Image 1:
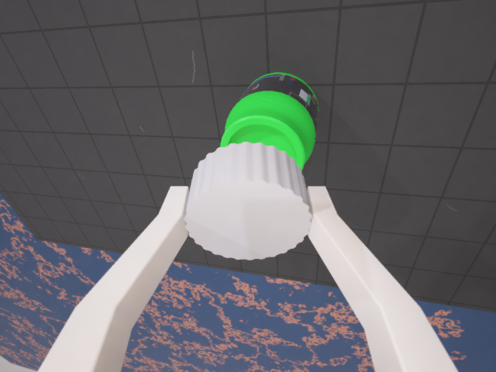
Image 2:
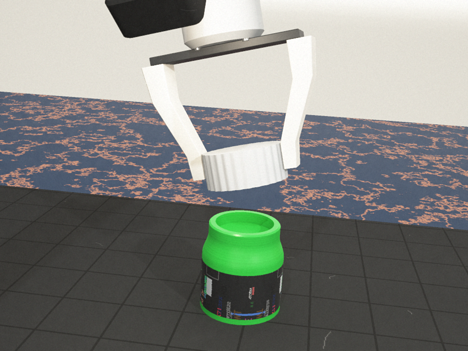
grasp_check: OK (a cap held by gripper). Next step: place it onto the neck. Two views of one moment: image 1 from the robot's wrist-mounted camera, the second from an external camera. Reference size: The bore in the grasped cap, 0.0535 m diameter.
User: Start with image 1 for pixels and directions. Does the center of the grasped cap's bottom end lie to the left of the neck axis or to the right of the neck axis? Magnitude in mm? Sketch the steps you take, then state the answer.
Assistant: Leading end at [248, 187], neck at [260, 157]
Gap along the axis ≈ 29.8 mm
Pushed straight on, it lands at [260, 157]
Its miss has a component of 0.3 px to the left
Scale that way ≈ 1.67 px/mm
Offset = 0.3 / 1.67 = 0.2 mm
Answer: 0.2 mm left

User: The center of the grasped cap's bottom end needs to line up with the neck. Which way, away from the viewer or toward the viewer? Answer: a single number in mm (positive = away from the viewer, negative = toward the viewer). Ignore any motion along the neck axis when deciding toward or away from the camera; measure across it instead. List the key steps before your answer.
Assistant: Image 1: leading end at [248, 187], neck at [260, 157]
Image 2: leading end at [247, 182], neck at [244, 222]
Let g be the gap along the axis, d the offset away from image 1's camera, and s the offset to the right in image 1
s ≈ -0.2 mm
In image 1 it looks 17.1 mm out along the axis: 0.56 g + 0.83 d = 17.1
In image 2 it looks 28.0 mm out along the axis: 0.93 g + 0.31 d + 0.17 s = 28.0
Solving: g = 30.0 mm, d = 0.3 mm
Answer: -0.3

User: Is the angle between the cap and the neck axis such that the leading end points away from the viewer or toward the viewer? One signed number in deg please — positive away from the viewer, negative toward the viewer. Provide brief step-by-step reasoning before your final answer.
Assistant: Leading end at [248, 187]
20 mm back along its center line: [248, 217]
If it were straight, that would be at [237, 213]
The difference has a component of 0.8 px away from the viewer
At about 1.49 px/mm, that's 0.8 / 1.49 = 0.5 mm
Its rear end leans asin(0.5 / 20) = 1° that way, so its leading end points toward the viewer
Answer: -1

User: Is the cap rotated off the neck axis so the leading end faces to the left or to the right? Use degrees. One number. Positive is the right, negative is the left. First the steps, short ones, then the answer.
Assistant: Leading end at [248, 187]
20 mm back along its center line: [248, 217]
If it were straight, that would be at [237, 213]
The difference has a component of 11.3 px to the right
At about 2.14 px/mm, that's 11.3 / 2.14 = 5.3 mm
Its rear end leans asin(5.3 / 20) = 15° that way, so its leading end points to the left
Answer: -15
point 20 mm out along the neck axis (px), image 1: [253, 176]
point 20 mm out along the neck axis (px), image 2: [246, 195]
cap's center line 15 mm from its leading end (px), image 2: [244, 161]
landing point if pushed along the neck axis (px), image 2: [245, 221]
